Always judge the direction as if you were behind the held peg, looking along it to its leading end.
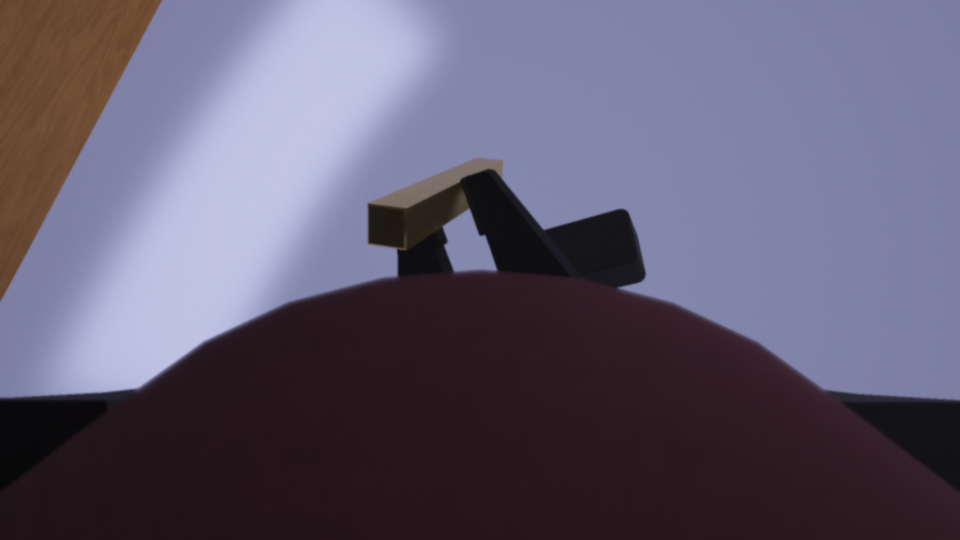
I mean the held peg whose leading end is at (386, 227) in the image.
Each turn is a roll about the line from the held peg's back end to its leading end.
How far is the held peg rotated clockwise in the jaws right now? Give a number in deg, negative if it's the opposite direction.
-23
